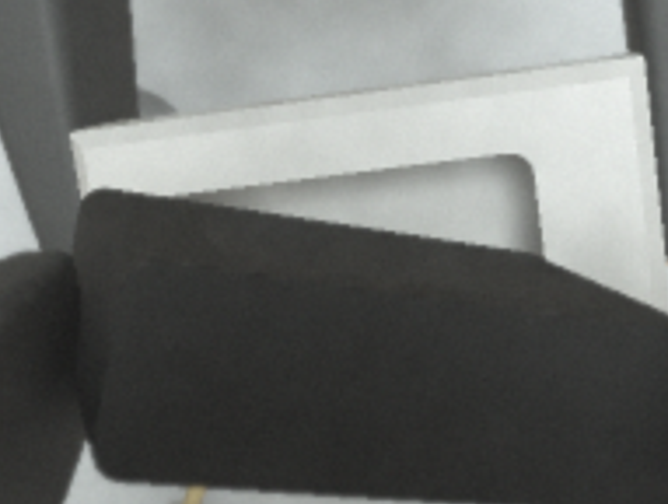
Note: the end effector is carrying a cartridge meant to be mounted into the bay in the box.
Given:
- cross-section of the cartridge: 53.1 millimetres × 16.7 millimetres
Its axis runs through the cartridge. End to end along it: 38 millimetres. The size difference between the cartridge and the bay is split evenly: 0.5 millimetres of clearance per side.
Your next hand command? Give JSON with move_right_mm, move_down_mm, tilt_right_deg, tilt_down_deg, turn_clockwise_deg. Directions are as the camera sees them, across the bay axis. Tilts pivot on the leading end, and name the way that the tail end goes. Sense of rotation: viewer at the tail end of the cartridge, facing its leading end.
{"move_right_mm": -2.4, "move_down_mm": -1.8, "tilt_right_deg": -26, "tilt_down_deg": 0, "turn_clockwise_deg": -20}
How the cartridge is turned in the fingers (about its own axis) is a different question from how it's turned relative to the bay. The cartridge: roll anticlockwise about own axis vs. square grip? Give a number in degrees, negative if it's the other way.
-12
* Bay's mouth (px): [324, 247]
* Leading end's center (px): [317, 296]
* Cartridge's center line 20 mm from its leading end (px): [373, 343]
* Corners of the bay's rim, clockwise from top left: [106, 203], [531, 150], [549, 291], [130, 338]
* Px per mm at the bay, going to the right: 7.9
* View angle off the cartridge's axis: 20°
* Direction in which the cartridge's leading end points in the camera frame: [-0.34, -0.16, 0.93]
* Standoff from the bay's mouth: 18 mm
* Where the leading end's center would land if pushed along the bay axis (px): [343, 261]
